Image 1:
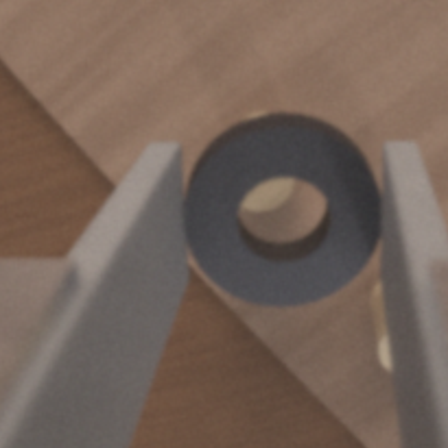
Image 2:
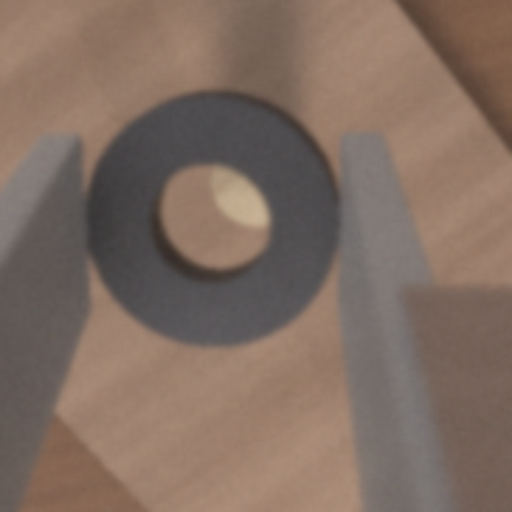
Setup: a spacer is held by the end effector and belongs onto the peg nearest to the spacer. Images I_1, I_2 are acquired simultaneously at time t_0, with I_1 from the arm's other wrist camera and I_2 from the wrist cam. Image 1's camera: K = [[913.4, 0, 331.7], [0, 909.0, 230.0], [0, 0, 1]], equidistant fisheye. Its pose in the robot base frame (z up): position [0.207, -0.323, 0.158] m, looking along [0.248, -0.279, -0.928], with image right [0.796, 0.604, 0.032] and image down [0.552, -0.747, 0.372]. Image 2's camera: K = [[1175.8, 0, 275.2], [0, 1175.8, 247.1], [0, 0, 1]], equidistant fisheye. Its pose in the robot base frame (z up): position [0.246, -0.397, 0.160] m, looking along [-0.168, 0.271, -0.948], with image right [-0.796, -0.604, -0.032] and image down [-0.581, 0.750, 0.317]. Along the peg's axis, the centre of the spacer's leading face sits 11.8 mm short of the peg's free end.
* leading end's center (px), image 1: (281, 202)
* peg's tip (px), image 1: (258, 178)
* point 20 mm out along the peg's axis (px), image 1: (252, 225)
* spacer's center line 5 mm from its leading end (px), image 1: (283, 217)
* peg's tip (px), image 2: (257, 182)
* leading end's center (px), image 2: (218, 212)
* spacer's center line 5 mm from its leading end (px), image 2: (210, 222)
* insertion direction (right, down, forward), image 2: [0.03, -0.32, 0.95]
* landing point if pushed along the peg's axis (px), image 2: (225, 184)
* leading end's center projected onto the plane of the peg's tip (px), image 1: (283, 176)
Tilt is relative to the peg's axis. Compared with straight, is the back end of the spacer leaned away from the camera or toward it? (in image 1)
Away from the camera
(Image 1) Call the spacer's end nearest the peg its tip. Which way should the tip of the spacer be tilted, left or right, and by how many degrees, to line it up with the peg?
Right, 5 degrees
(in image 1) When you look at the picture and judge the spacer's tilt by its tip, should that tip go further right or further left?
The tip should go further right.
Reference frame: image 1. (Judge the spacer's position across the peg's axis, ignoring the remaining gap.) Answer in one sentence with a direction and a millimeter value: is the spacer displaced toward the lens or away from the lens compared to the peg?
It is displaced 1 mm toward the lens.
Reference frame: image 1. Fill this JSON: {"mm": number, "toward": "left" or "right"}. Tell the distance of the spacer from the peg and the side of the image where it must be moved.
{"mm": 4, "toward": "left"}
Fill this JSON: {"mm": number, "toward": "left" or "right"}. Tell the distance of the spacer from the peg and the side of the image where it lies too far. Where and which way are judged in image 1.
{"mm": 4, "toward": "right"}
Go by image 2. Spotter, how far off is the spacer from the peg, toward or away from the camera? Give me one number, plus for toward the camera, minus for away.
-1 mm
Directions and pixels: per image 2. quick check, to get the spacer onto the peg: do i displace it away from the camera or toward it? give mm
toward the camera, 1 mm
